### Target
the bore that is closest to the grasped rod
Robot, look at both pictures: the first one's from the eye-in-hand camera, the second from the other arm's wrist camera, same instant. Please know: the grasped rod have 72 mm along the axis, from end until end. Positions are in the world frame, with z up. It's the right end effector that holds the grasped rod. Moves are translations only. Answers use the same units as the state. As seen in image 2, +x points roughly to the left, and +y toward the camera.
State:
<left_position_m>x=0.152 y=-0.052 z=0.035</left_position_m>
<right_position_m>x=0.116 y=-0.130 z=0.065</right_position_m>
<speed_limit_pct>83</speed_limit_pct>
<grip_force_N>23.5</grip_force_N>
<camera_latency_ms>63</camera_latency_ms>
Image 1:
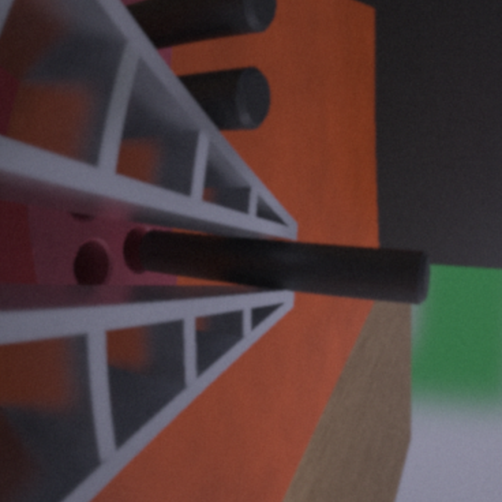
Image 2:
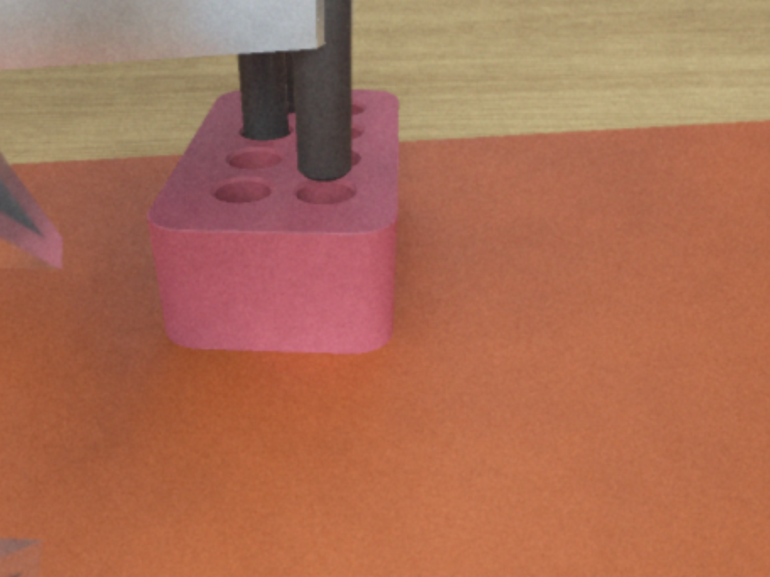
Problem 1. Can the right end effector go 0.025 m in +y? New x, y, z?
x=0.116 y=-0.105 z=0.065

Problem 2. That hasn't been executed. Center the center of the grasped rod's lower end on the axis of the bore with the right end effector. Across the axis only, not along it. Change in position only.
x=0.000 y=0.000 z=0.000

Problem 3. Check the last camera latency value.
63 ms
